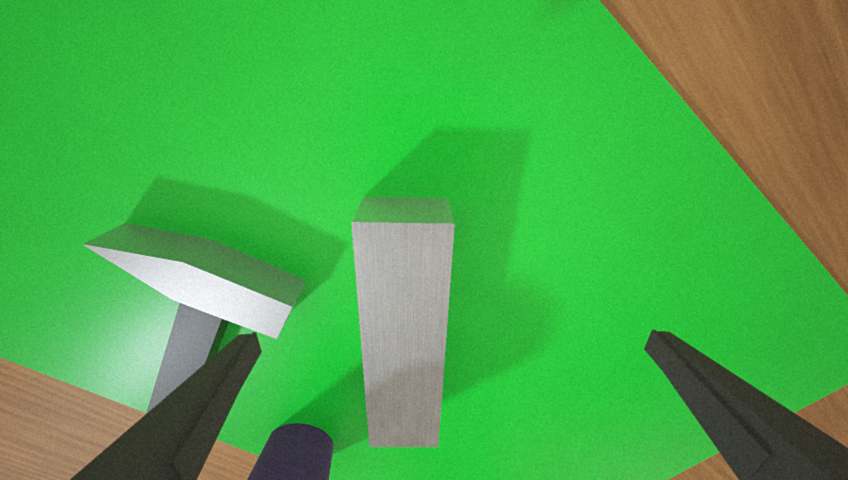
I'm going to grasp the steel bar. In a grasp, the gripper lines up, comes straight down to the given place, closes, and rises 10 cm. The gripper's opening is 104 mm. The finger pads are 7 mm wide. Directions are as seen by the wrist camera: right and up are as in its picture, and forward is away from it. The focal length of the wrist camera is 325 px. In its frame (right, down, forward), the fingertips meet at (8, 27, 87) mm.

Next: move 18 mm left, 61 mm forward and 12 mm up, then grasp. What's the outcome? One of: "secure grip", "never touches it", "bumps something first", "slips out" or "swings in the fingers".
swings in the fingers

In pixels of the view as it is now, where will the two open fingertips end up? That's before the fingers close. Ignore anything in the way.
(288, 272) and (516, 271)

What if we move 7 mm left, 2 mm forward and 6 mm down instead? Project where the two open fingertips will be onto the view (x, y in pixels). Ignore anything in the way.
(236, 363) and (614, 359)

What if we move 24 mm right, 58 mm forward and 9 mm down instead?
(379, 321) and (611, 320)

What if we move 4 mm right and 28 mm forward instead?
(312, 316) and (604, 314)

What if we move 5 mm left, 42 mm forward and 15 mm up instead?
(301, 270) and (563, 269)
